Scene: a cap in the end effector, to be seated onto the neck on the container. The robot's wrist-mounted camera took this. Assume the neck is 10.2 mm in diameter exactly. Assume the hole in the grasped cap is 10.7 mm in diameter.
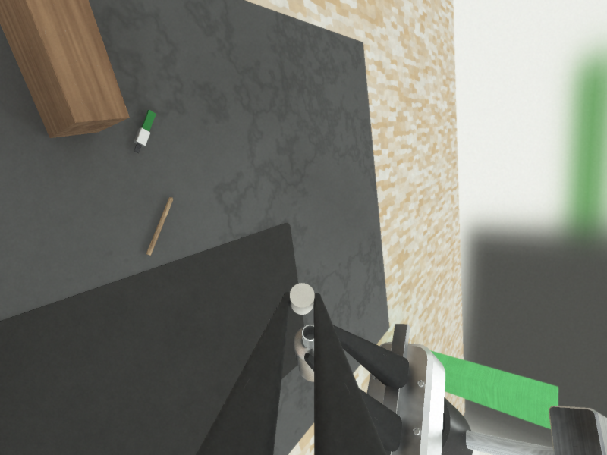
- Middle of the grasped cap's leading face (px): (302,303)
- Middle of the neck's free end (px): (310,332)
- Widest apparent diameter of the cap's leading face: 23 px
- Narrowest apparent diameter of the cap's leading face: 22 px
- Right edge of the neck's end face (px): (318,331)
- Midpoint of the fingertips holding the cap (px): (302,294)
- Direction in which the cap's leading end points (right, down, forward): [0.00, 0.47, 0.88]
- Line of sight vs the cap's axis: 14.0°
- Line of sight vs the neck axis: 17.8°
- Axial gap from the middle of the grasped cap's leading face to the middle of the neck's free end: 1.3 mm
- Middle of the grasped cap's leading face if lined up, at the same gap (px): (309,331)
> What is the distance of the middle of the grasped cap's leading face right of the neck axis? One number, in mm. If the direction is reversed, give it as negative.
-2.9
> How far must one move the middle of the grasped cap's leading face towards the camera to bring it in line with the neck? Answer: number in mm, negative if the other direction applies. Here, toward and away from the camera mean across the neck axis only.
18.6
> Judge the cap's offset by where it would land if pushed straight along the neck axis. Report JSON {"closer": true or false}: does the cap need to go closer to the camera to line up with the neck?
{"closer": true}
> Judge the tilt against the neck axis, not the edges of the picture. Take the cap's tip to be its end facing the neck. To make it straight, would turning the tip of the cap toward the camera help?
Yes
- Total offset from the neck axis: 18.8 mm
